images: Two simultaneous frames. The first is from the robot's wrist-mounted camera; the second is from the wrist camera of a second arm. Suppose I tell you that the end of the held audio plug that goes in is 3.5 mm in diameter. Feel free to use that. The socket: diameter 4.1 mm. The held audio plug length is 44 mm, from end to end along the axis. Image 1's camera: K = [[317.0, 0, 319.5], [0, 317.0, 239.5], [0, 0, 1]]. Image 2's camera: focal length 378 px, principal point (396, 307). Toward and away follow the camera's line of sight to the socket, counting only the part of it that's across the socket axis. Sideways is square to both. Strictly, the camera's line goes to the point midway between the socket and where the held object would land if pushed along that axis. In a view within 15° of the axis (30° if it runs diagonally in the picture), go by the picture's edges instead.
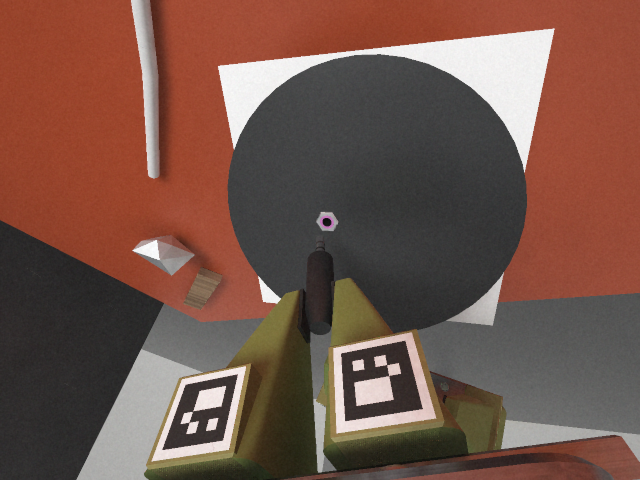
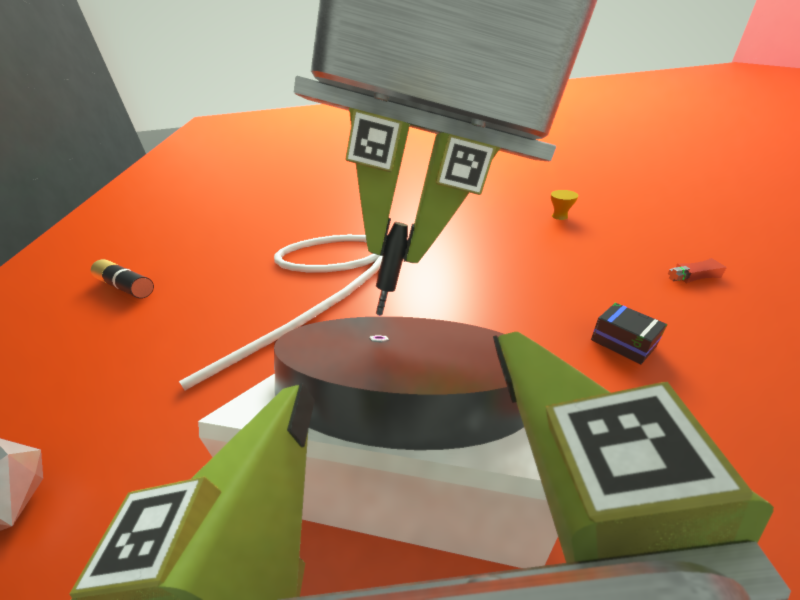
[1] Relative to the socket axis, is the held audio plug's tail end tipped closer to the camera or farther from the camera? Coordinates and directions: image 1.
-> farther
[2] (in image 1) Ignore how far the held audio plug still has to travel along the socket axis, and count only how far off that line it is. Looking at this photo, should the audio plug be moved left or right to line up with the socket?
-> It should be moved left.
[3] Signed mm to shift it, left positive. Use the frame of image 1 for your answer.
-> 0.9 mm
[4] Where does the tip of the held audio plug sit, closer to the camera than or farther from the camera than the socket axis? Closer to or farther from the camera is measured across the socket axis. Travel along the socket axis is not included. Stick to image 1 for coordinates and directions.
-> farther
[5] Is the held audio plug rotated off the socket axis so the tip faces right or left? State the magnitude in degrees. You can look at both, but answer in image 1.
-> 16.9 degrees left
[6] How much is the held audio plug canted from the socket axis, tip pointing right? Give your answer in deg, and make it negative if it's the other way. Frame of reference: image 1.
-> -16.9
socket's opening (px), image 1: (326, 222)
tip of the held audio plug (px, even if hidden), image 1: (320, 238)
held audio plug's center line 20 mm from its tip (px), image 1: (320, 271)
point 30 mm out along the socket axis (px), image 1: (306, 256)
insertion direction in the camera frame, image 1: [0.25, -0.44, 0.86]
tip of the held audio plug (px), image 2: (378, 314)
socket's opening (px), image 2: (379, 337)
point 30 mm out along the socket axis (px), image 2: (381, 276)
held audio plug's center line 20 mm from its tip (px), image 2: (388, 275)
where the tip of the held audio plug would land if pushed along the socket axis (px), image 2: (378, 338)
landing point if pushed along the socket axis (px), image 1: (327, 226)
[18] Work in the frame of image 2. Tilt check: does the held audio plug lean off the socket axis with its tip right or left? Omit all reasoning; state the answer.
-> left
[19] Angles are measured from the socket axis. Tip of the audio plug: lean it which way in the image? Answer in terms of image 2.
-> Right
